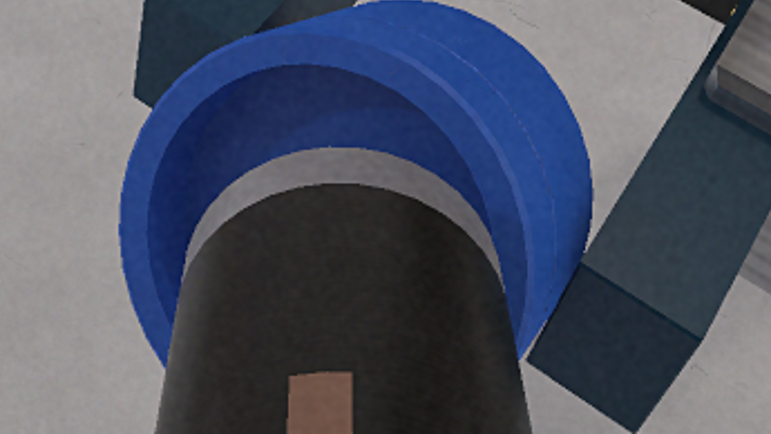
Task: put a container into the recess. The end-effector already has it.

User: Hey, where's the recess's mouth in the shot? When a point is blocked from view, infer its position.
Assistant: x=312, y=248
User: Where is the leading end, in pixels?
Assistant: x=341, y=271
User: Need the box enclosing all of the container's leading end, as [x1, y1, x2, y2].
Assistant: [216, 160, 466, 377]
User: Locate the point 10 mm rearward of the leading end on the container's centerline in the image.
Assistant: x=341, y=366
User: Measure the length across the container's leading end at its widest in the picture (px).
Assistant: 251 px
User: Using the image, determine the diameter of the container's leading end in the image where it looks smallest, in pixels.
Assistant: 216 px
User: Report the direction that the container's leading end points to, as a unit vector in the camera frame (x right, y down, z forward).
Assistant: [0.07, -0.31, 0.95]
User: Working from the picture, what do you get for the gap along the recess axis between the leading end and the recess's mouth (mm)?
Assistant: 4 mm
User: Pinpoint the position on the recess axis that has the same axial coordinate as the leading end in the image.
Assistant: x=290, y=264
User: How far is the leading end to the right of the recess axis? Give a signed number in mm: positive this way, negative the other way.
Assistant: 4
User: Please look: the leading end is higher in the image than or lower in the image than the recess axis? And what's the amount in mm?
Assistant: 0 mm
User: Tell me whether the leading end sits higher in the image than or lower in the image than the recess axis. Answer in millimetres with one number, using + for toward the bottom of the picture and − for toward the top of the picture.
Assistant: 0
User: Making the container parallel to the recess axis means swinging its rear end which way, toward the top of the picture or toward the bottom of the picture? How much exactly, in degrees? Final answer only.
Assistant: Up, 17°
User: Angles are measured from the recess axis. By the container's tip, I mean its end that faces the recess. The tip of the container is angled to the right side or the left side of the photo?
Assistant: It is angled to the left side.
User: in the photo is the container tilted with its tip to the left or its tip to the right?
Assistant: left
